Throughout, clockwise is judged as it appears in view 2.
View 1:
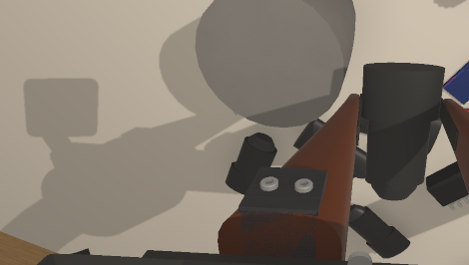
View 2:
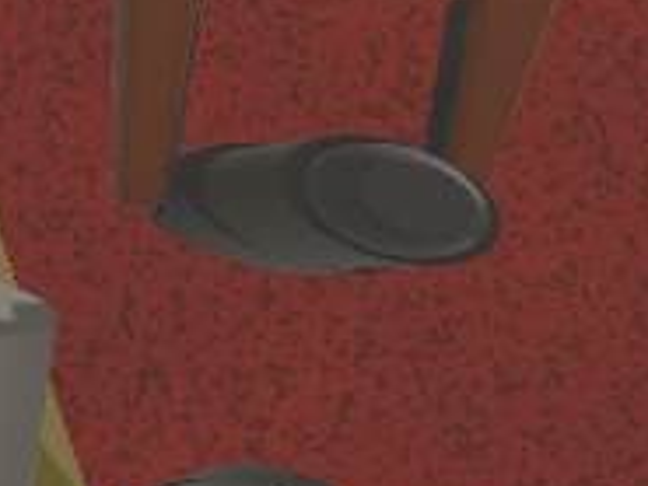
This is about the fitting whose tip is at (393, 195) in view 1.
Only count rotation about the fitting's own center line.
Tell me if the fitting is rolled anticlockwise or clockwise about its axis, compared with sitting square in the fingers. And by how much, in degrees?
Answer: clockwise, 5°
